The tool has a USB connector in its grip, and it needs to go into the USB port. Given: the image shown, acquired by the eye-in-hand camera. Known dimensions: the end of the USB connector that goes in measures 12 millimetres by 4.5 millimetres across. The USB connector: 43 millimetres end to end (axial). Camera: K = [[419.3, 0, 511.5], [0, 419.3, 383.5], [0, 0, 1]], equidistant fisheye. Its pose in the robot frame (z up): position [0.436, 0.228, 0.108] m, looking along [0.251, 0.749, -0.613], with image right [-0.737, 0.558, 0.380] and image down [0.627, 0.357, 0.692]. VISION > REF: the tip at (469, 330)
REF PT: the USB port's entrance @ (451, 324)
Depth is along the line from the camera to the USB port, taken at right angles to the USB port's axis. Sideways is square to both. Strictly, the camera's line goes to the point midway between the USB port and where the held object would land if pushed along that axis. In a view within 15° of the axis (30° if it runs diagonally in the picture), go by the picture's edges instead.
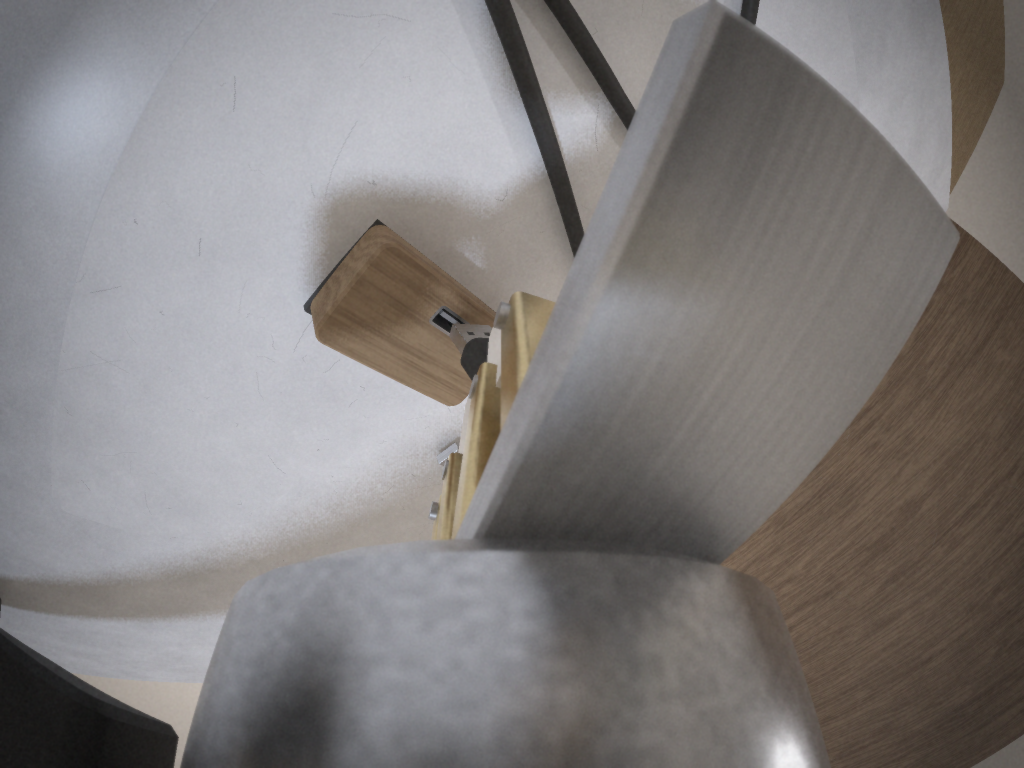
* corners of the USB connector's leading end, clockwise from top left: (452, 322), (489, 324), (485, 338), (448, 336)
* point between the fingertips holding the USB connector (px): (505, 367)
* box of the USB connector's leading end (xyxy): [448, 322, 489, 338]
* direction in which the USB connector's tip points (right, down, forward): [-0.45, -0.59, 0.67]
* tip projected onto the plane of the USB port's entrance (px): (464, 324)
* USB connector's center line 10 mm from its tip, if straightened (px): (483, 350)
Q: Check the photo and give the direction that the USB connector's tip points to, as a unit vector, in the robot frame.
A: [0.14, 0.04, -0.99]
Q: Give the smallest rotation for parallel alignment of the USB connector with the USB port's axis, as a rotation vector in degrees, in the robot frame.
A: [-2, 1, 0]
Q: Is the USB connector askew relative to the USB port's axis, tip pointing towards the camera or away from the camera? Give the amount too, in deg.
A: away, 2.6 degrees
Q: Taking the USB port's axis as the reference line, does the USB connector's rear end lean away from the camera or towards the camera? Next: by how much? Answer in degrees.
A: towards, 2.6 degrees
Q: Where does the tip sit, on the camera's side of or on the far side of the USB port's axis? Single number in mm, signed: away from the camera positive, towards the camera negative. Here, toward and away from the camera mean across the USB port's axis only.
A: 2.8
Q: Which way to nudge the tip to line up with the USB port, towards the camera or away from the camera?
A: towards
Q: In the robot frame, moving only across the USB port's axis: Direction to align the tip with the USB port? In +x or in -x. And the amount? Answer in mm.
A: +x, 2.2 mm
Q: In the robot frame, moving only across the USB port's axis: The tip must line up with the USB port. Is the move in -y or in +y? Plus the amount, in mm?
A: -y, 3.5 mm
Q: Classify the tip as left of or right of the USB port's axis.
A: right
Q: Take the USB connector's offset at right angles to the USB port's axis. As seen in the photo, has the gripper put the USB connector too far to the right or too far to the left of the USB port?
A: It has put it too far to the right.
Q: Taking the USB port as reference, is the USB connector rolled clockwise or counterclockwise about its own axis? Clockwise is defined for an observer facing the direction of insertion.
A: counterclockwise
